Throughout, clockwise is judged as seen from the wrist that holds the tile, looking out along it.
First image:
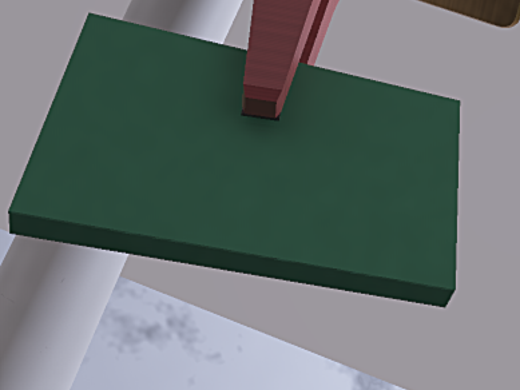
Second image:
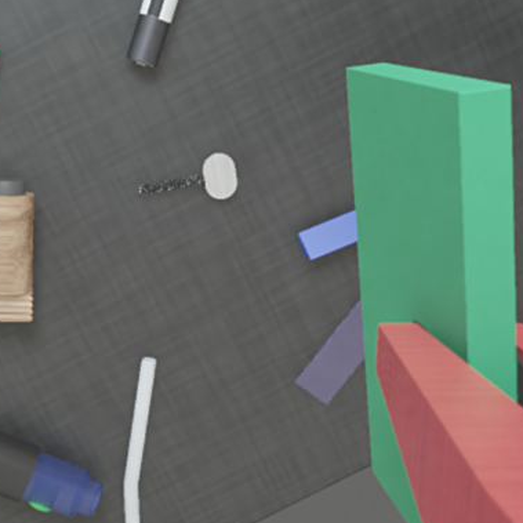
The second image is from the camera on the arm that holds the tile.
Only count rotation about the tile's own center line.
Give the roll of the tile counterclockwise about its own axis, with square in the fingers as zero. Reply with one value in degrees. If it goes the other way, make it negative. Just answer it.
6.8

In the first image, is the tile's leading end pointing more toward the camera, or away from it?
toward
